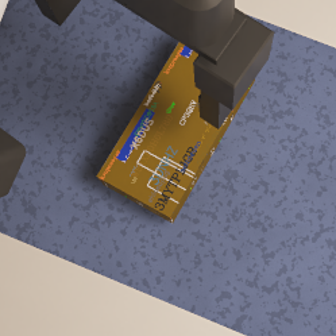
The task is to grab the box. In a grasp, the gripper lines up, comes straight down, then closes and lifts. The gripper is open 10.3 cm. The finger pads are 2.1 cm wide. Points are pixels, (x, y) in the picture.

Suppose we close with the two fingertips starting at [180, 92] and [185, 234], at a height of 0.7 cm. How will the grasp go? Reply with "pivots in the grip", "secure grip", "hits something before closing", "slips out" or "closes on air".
hits something before closing
